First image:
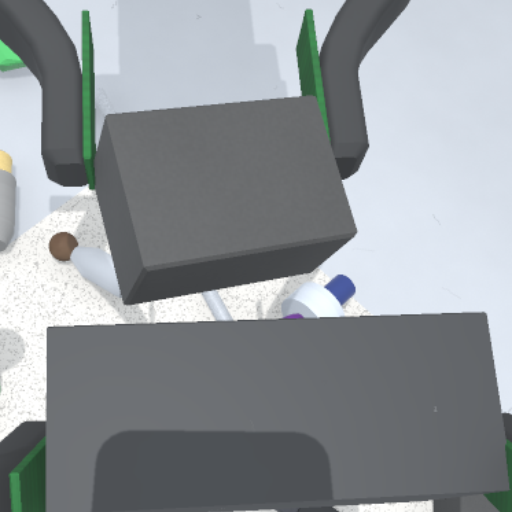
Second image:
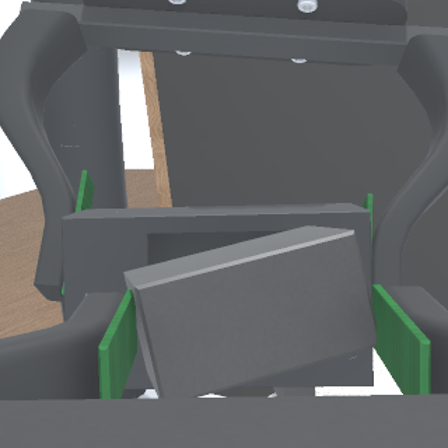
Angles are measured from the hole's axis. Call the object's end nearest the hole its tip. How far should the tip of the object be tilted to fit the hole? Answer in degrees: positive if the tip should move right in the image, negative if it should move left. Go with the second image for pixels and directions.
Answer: +12°
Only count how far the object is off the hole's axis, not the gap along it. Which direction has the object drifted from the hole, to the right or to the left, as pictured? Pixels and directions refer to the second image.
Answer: It has drifted to the left.
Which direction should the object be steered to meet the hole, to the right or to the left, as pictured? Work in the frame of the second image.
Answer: It should be steered to the right.
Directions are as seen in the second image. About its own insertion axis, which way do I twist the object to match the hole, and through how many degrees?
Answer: Clockwise, through 12 degrees.
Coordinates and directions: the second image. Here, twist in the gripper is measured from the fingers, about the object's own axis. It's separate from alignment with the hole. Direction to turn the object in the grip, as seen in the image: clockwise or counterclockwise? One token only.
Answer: clockwise
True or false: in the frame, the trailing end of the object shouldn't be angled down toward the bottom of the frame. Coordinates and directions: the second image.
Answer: False
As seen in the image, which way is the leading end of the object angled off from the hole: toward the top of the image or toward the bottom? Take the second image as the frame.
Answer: bottom
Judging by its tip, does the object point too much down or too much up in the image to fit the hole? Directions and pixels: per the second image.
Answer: down
